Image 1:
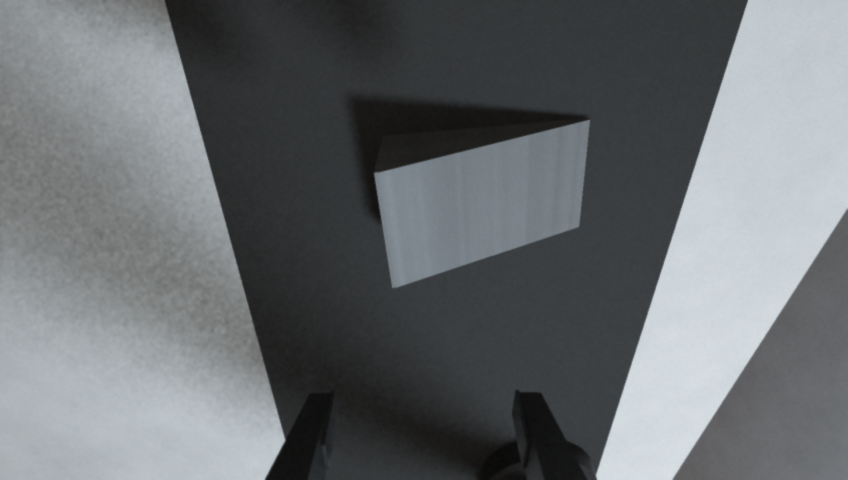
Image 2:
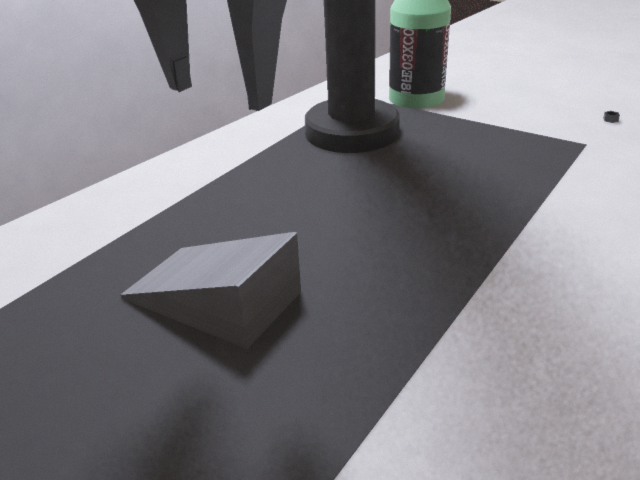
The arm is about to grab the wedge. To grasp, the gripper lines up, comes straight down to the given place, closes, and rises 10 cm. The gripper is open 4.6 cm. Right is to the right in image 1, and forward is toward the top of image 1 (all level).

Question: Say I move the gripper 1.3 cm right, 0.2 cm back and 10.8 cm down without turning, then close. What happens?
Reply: A finger hits the wedge on the way in.

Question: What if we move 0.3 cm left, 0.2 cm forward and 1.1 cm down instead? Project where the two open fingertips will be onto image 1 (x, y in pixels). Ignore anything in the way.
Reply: (334, 362) and (498, 362)

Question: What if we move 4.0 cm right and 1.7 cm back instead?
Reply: (484, 441) and (648, 441)

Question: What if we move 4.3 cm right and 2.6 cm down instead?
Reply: (490, 333) and (639, 332)
